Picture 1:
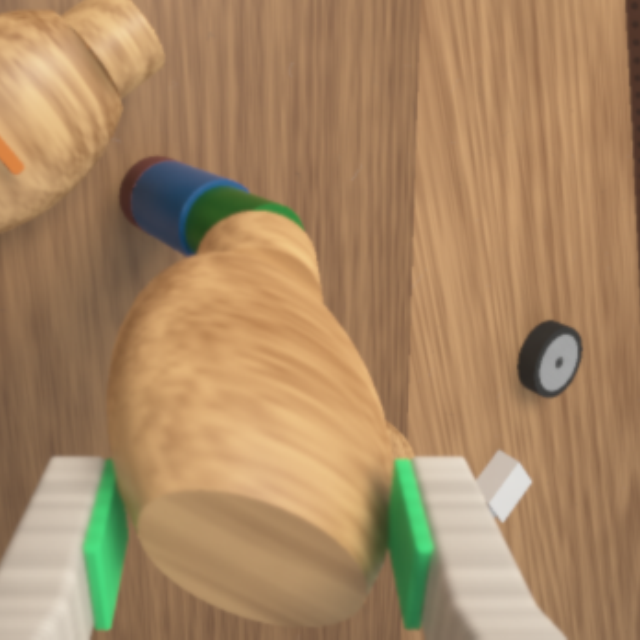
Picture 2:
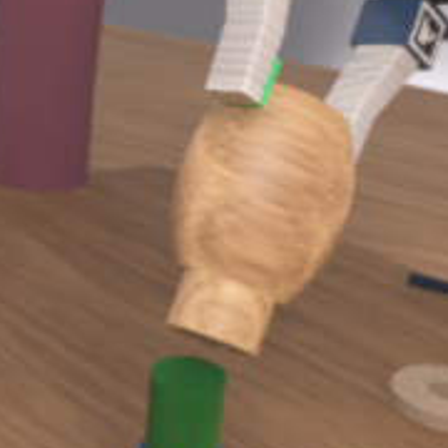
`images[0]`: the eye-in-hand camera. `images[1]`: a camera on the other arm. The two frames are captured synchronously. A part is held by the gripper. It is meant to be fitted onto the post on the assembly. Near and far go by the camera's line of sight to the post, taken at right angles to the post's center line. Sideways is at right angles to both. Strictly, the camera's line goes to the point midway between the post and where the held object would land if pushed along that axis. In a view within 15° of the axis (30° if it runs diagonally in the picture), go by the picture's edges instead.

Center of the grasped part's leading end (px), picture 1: [256, 264]
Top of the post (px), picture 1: [268, 247]
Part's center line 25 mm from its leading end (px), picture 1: [256, 331]
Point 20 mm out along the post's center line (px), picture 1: [318, 270]
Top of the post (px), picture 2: [188, 372]
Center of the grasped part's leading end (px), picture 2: [210, 341]
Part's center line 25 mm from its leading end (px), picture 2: [240, 257]
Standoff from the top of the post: 7.2 mm
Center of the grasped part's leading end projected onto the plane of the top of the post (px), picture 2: [208, 365]
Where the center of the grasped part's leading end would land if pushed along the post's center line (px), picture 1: [240, 256]
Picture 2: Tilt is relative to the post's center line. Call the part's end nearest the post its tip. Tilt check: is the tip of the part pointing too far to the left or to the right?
left
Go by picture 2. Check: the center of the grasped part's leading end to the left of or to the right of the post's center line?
Right
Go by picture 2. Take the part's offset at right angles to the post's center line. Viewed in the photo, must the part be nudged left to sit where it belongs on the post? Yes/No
Yes
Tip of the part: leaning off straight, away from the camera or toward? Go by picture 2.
Toward
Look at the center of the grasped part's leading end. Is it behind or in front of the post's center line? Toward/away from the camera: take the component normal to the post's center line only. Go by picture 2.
Behind
